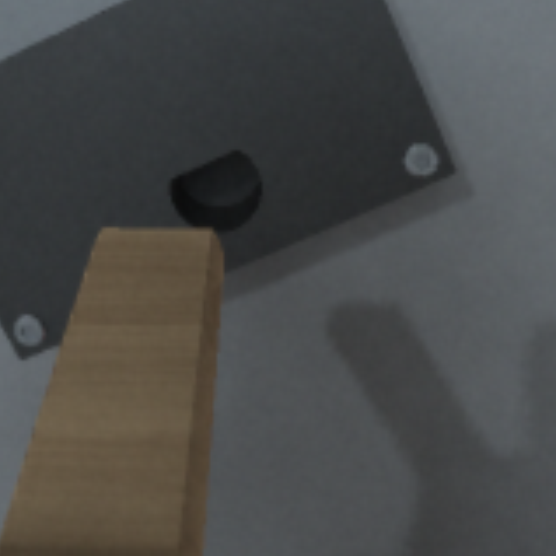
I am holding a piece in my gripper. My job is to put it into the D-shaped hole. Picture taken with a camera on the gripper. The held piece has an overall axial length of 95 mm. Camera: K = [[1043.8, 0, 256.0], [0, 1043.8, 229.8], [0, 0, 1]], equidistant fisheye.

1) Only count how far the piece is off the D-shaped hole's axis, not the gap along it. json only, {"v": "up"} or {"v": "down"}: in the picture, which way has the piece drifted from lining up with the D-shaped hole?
{"v": "up"}

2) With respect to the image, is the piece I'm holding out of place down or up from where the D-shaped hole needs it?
up

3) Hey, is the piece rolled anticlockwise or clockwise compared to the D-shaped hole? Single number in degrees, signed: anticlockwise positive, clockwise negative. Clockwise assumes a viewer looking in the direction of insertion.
-24

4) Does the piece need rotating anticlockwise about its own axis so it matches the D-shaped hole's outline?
yes

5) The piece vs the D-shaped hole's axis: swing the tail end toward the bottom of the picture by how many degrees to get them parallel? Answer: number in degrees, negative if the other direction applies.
-8

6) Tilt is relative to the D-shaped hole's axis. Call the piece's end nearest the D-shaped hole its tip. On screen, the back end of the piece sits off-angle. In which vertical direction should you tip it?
Up
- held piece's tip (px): (158, 262)
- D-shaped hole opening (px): (215, 188)
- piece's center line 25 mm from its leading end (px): (136, 370)
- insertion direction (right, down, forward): [0.00, -0.29, 0.96]
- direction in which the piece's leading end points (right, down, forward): [0.01, -0.41, 0.91]

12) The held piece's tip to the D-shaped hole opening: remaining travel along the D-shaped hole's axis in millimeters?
Hard to tell when looking along the axis: about 57 to 78 mm. A side view would help.
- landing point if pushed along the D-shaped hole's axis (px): (191, 144)
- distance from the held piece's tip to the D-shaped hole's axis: 9.6 mm
